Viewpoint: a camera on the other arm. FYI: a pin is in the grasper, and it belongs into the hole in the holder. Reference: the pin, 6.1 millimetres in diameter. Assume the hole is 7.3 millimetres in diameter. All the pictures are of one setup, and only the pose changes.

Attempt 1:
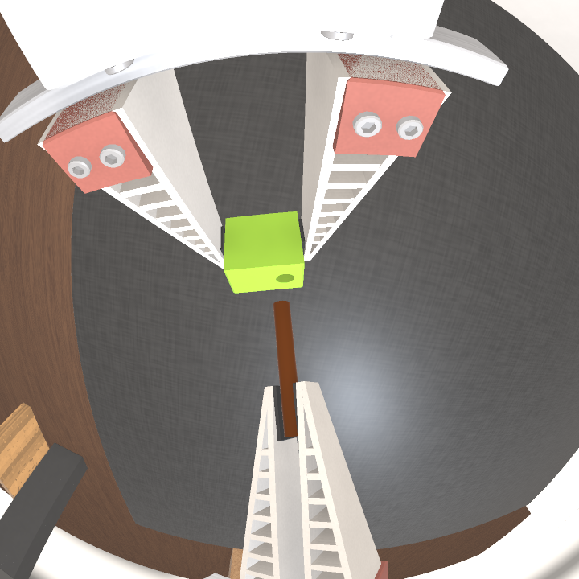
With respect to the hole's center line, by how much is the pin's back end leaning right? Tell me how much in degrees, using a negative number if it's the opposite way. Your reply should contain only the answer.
0.0

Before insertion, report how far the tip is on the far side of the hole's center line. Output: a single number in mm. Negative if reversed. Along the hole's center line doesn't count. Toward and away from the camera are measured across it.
-4.1
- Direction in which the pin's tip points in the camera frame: [-0.09, -0.90, 0.43]
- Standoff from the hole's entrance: 12.3 mm

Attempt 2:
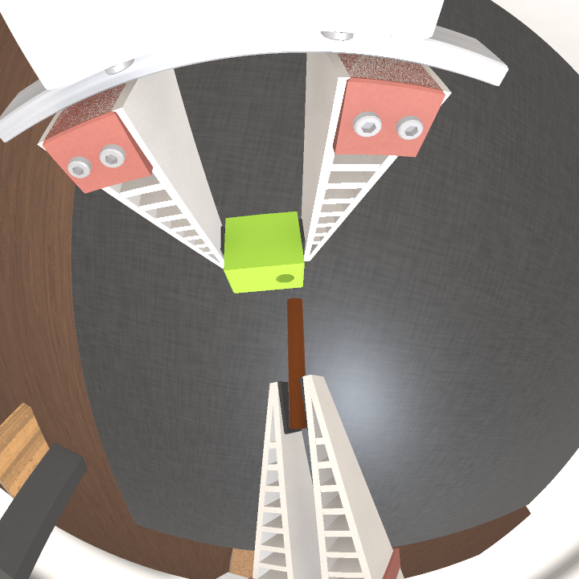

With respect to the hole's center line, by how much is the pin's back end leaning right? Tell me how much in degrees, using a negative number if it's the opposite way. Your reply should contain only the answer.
-4.2

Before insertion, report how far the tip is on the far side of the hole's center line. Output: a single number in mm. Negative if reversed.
-1.0
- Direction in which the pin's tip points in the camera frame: [-0.02, -0.92, 0.39]
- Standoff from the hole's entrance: 10.3 mm

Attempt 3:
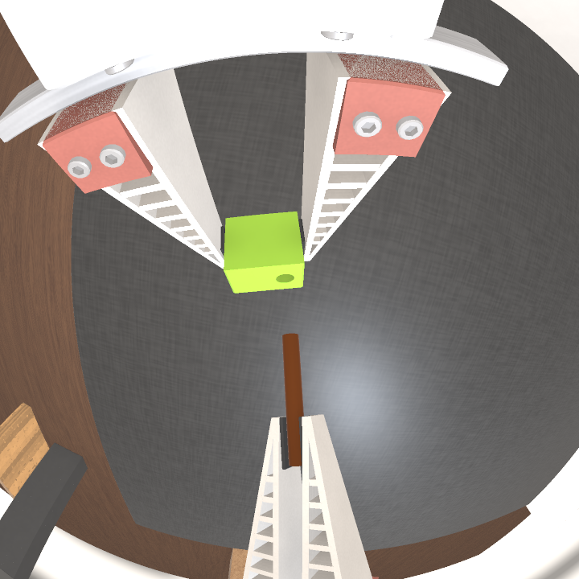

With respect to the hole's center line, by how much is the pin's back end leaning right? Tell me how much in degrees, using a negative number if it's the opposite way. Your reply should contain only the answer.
-2.3

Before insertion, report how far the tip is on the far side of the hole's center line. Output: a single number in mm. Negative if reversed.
+0.2
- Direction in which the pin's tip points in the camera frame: [-0.05, -0.91, 0.41]
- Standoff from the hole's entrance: 23.2 mm
